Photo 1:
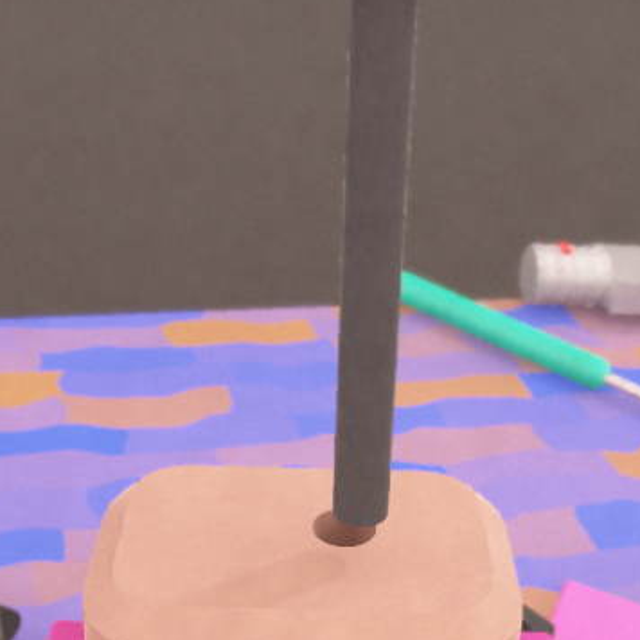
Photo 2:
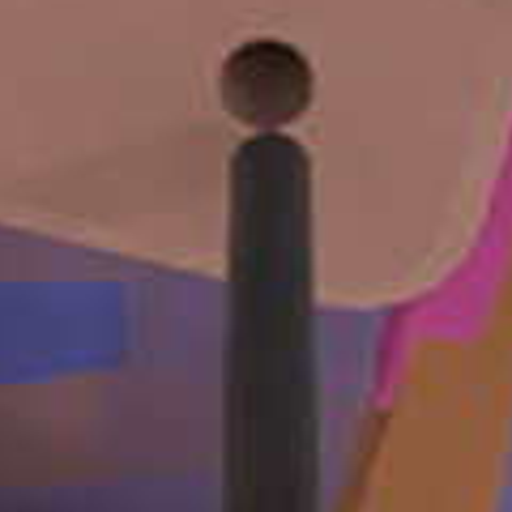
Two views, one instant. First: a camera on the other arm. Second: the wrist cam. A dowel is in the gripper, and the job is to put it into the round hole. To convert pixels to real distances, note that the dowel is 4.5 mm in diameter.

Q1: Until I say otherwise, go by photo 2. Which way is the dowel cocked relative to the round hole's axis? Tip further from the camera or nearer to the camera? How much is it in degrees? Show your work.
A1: If it were straight, the dowel would be seen about 23° from end-on
It's seen about 23° from end-on
Its tail end leans 23 - 23 = 0°
Answer: 0°
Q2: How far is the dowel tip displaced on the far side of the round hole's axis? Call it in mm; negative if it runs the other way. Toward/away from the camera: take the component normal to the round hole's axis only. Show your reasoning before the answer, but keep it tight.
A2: Photo 2: tip at (270, 169), round hole at (266, 84)
Photo 1: tip at (360, 510), round hole at (344, 527)
Let g be the gap along the axis, d the offset away from photo 2's camera, and s the offset to the right in photo 2
s ≈ 0.2 mm
In photo 2 it looks 4.6 mm out along the axis: 0.37 g + 0.93 d = 4.6
In photo 1 it looks 1.4 mm out along the axis: 0.81 g - 0.56 d + 0.17 s = 1.4
Solving: g = 4.0 mm, d = 3.4 mm
Answer: 3.4
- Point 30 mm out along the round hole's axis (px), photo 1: (357, 193)
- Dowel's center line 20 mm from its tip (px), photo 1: (370, 285)
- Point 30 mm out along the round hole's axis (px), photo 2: (265, 328)
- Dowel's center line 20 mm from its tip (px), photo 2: (270, 336)
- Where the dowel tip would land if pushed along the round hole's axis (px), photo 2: (270, 140)
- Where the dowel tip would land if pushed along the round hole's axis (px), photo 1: (358, 551)
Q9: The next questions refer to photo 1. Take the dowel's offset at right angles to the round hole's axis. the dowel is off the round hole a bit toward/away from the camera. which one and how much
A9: toward, 3.1 mm
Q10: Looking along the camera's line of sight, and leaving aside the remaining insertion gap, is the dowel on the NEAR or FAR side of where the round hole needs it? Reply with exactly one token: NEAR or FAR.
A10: NEAR
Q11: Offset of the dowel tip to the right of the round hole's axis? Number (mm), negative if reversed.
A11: 1.3
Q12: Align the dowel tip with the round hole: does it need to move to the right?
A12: No
